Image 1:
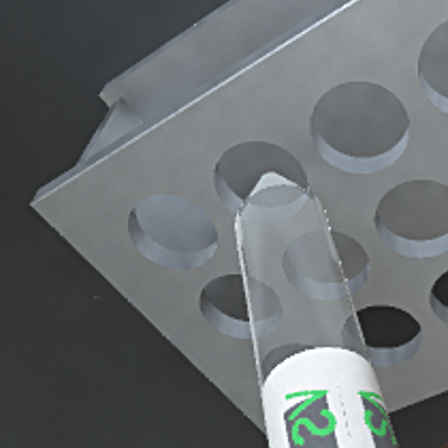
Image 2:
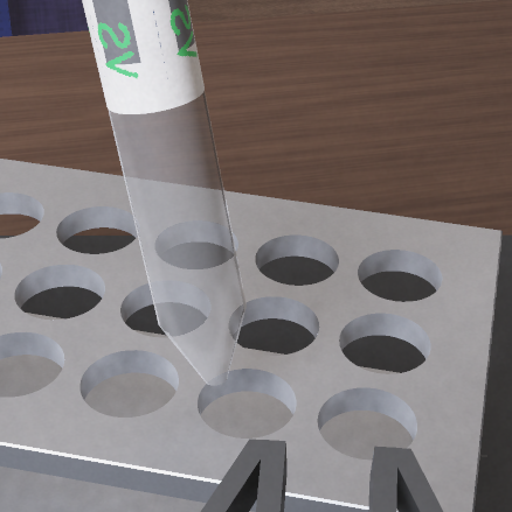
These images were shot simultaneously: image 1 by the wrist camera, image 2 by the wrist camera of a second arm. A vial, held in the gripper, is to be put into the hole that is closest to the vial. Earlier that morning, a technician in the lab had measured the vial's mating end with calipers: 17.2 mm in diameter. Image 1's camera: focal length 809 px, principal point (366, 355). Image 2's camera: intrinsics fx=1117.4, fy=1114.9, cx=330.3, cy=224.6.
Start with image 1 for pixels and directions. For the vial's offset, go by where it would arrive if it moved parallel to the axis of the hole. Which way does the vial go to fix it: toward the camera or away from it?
Away from the camera, 6 mm.

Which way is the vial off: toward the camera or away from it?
Toward the camera, 6 mm.

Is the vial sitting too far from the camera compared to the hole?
No

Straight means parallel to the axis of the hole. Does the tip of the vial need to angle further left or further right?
Further right

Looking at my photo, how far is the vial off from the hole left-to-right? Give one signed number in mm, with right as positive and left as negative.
+2 mm
